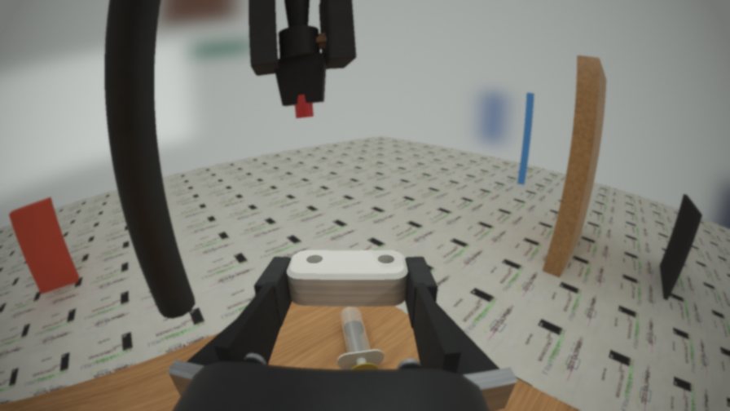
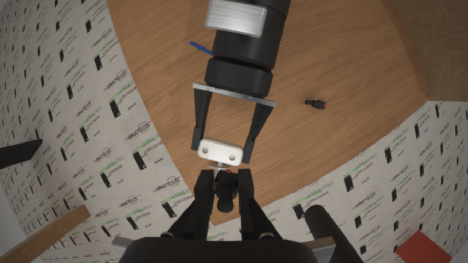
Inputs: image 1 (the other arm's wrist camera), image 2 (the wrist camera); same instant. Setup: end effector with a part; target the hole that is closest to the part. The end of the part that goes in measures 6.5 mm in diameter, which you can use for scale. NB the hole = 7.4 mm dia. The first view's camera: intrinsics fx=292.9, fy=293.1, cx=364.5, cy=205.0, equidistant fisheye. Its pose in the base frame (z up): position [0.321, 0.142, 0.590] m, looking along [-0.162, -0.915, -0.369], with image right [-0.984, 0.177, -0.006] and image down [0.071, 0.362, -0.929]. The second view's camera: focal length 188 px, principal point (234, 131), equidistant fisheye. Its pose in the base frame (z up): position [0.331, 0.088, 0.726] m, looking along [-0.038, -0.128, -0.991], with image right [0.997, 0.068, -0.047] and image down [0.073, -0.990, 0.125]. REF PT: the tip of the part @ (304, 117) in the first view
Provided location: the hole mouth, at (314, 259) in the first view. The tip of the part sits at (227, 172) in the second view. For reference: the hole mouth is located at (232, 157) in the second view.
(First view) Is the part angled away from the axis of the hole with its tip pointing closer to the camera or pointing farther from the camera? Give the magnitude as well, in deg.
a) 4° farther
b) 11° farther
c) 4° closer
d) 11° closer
c
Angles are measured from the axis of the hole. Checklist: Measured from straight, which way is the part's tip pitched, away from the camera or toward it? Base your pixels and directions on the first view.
The tip is pitched 4° toward the camera.
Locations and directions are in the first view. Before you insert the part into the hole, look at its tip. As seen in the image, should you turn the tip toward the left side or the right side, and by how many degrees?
The left side, 3 degrees
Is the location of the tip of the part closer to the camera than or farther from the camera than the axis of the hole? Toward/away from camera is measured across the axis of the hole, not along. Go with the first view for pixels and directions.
Closer
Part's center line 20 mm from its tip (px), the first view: (300, 63)
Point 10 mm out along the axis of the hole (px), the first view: (312, 238)
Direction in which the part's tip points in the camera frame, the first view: [0.07, 0.95, 0.30]
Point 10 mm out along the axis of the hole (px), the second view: (231, 160)
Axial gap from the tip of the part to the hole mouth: 60.5 mm
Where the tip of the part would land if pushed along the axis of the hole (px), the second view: (232, 153)
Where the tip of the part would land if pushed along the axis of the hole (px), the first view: (315, 265)
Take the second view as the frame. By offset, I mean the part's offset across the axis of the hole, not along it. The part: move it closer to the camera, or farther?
Farther
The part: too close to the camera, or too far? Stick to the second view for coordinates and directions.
Too close
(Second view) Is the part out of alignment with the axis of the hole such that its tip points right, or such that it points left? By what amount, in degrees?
4° left
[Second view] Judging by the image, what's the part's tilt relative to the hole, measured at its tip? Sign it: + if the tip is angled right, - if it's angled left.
-4°
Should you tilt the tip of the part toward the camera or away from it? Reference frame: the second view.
away
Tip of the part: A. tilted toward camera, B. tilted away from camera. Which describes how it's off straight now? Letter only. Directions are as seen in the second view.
A
